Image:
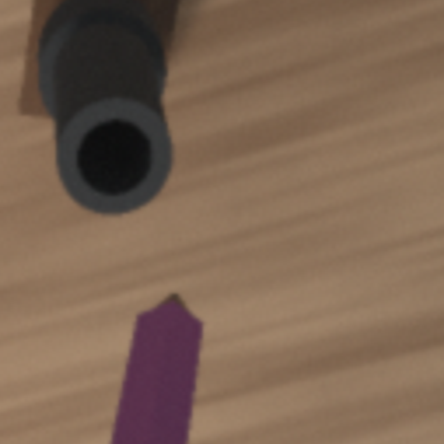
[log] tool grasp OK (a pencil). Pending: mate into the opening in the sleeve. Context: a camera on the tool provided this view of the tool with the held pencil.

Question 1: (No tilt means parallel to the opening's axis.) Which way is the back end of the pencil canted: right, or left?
It's canted left.

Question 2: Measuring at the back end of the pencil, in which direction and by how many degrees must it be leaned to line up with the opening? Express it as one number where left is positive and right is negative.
-8°

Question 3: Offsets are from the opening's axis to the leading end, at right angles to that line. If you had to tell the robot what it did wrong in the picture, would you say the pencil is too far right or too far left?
I'd say it's too far right.

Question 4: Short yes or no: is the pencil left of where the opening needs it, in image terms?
No
